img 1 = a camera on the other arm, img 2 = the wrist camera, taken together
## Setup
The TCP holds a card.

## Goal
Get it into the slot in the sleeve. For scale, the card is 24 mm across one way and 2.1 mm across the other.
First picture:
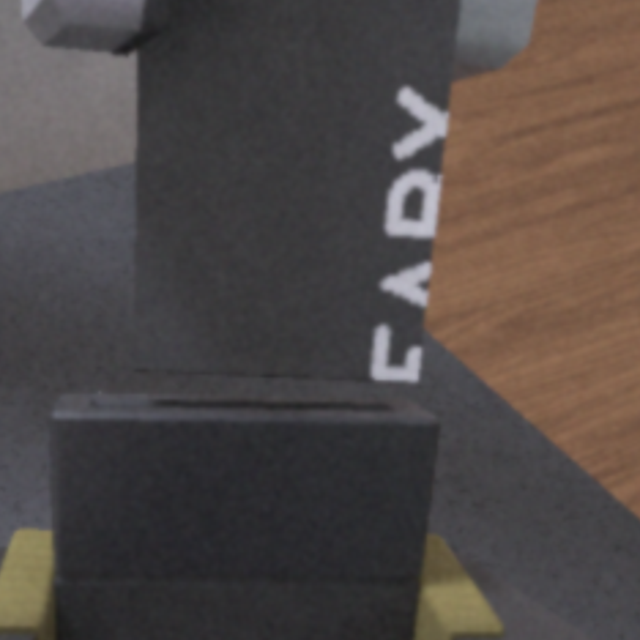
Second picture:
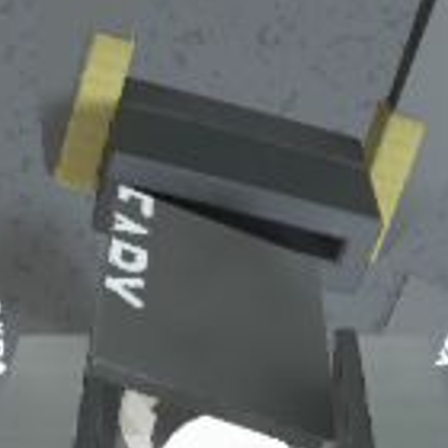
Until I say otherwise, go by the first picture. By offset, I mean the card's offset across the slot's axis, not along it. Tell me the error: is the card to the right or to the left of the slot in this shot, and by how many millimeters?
To the right, 2.6 millimeters
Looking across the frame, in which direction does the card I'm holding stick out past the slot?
To the right.
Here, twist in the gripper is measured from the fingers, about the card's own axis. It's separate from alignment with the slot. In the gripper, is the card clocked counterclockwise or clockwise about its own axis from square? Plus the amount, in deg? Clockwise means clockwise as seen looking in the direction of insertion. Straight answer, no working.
clockwise, 24°
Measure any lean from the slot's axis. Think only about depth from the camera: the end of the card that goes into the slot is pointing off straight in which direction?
Toward the camera
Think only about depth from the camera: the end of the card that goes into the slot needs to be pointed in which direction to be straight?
Away from the camera
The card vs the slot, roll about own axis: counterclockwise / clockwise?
clockwise
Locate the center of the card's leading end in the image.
(273, 376)
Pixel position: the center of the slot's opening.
(241, 404)
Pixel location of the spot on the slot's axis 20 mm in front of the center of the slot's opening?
(252, 150)
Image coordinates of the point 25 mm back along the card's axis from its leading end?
(294, 42)
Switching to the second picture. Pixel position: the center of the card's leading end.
(217, 230)
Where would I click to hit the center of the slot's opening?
(238, 227)
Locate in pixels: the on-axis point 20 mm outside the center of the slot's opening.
(243, 324)
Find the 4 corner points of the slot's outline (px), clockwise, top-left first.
(135, 188), (345, 242), (336, 264), (128, 212)
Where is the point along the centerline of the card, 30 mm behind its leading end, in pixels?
(215, 397)
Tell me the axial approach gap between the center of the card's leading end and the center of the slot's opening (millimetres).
2.5 mm
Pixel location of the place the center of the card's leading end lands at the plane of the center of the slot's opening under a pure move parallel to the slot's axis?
(216, 219)
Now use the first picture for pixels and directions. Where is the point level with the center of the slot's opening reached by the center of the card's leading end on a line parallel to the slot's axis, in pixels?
(271, 406)
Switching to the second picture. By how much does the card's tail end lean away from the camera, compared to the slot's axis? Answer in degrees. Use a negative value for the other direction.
1
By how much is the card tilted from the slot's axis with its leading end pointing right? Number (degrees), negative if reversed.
1
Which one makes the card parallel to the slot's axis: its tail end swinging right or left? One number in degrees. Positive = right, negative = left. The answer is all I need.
1
